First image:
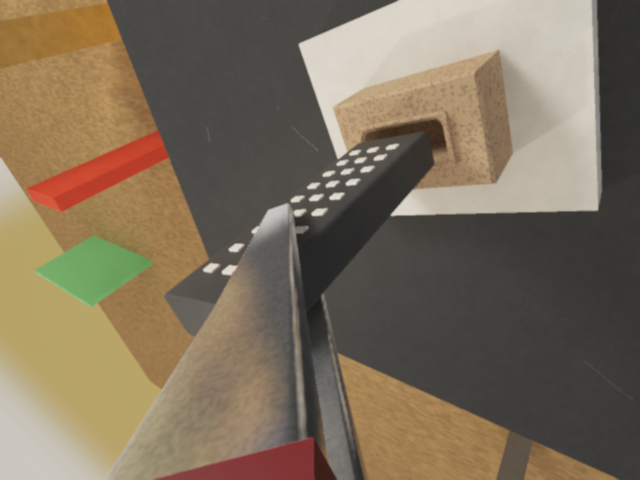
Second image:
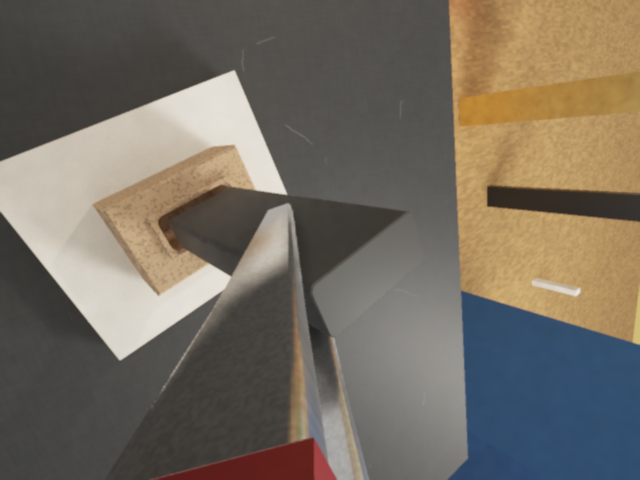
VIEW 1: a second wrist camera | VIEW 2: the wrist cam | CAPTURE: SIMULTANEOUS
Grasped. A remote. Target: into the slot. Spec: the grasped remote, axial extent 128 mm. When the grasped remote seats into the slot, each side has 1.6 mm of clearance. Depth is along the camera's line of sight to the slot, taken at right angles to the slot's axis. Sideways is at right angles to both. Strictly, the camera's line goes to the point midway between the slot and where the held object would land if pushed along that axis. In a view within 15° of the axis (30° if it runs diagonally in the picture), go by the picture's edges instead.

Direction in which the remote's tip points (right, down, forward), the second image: [-0.59, -0.17, 0.79]
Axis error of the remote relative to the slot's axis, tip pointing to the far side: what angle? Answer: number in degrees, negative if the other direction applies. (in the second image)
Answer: 0
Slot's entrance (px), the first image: x=403, y=147
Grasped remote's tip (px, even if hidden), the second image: x=209, y=217
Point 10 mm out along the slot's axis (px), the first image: x=395, y=155
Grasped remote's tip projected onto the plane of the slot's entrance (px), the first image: x=400, y=148
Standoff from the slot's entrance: 8.2 mm
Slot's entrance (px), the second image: x=201, y=217
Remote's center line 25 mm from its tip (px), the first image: x=371, y=175
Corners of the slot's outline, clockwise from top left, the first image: x=361, y=134, x=439, y=119, x=448, y=161, x=372, y=170
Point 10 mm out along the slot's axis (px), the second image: x=208, y=219
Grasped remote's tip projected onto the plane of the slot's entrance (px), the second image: x=204, y=215
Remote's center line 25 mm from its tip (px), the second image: x=227, y=223
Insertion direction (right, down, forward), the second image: [-0.59, -0.16, 0.79]
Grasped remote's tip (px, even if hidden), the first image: x=393, y=154
